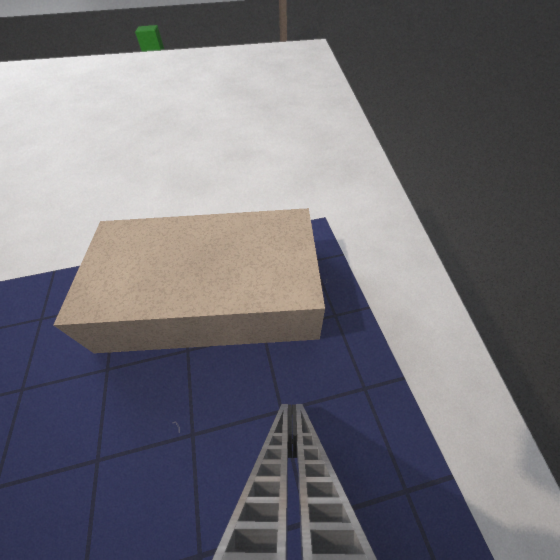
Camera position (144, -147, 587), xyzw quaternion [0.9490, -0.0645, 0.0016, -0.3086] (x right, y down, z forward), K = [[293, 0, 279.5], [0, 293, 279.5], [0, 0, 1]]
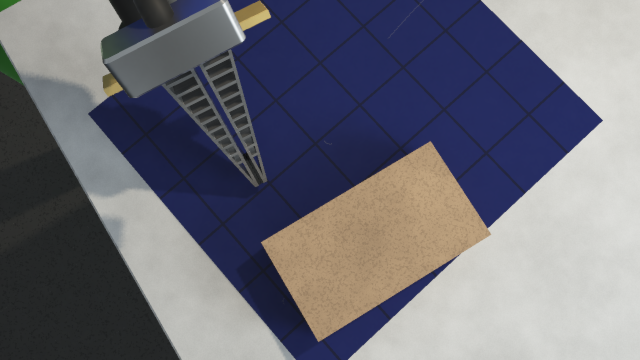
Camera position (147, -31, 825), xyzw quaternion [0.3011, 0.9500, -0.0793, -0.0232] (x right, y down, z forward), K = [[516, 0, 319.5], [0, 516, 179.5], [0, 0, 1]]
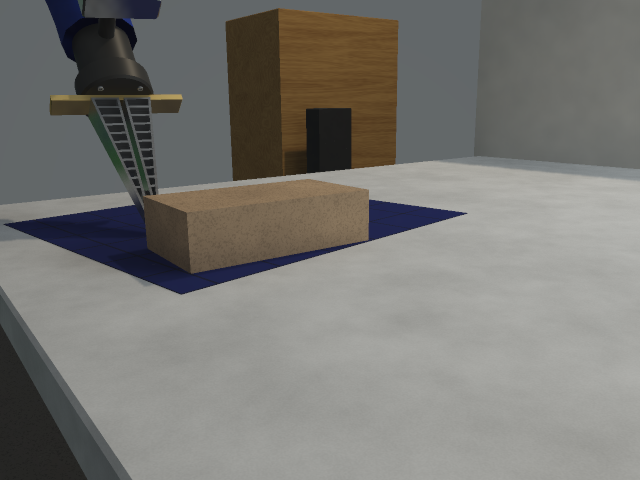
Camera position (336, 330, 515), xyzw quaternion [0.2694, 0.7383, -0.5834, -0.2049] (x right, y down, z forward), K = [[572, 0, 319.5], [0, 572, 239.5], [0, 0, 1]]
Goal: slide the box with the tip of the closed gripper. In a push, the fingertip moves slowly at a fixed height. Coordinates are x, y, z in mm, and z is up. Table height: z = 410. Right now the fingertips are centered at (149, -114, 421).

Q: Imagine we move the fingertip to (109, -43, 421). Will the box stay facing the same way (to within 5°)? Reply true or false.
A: true

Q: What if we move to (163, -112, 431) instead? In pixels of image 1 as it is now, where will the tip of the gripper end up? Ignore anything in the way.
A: (320, 402)

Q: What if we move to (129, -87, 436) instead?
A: (247, 359)

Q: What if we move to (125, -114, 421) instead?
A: (246, 420)

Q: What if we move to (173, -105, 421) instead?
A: (332, 390)

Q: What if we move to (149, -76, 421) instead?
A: (282, 346)
